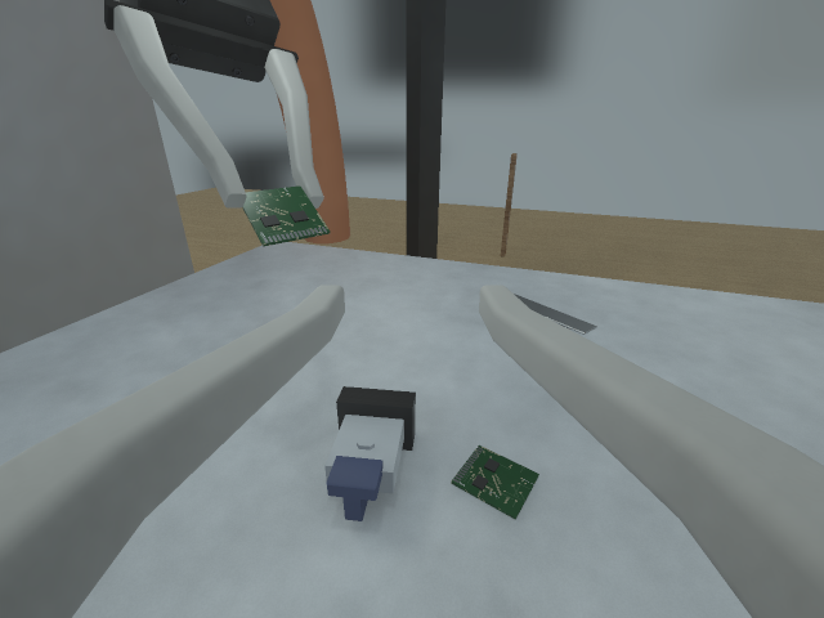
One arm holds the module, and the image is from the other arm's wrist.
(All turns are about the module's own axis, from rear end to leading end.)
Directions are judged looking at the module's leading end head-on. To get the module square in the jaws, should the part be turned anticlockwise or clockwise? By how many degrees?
clockwise, 11 degrees
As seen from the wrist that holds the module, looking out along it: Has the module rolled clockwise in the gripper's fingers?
yes
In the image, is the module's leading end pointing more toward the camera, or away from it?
toward
